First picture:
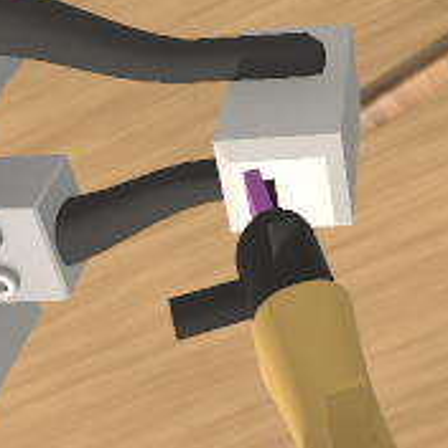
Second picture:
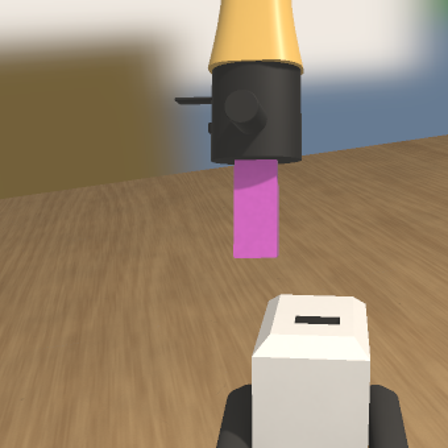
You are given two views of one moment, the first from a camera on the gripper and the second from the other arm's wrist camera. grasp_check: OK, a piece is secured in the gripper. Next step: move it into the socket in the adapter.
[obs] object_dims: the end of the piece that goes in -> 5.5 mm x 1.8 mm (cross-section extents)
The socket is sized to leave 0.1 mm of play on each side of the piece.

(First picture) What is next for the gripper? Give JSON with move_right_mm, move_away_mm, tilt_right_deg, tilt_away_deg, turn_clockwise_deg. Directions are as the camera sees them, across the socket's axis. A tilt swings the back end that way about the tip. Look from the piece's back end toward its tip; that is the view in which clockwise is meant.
{"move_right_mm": 1.9, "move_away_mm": 7.6, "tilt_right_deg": -17, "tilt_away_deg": 8, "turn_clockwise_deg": 0}
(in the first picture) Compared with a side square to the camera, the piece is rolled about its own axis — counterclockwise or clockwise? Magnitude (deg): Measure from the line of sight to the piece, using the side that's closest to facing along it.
clockwise, 8°
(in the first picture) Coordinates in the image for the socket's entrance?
(269, 198)
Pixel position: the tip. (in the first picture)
(253, 189)
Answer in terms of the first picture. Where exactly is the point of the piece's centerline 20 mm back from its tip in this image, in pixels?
(295, 306)
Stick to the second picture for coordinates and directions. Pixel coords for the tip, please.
(256, 257)
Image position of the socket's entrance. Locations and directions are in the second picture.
(317, 320)
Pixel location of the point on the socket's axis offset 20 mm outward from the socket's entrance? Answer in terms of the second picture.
(319, 166)
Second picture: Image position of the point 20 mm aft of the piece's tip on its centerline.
(256, 103)
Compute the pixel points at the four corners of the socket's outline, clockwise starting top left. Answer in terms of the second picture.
(295, 315), (340, 317), (340, 324), (294, 323)
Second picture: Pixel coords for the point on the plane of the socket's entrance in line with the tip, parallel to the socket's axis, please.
(256, 317)
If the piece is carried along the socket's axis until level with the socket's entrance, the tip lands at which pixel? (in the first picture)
(262, 145)
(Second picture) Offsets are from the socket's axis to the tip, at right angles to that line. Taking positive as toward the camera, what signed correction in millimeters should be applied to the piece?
+1.1 mm
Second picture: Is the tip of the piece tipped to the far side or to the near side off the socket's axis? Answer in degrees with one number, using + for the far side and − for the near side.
-19
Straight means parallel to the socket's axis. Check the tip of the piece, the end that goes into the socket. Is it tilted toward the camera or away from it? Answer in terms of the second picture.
Toward the camera
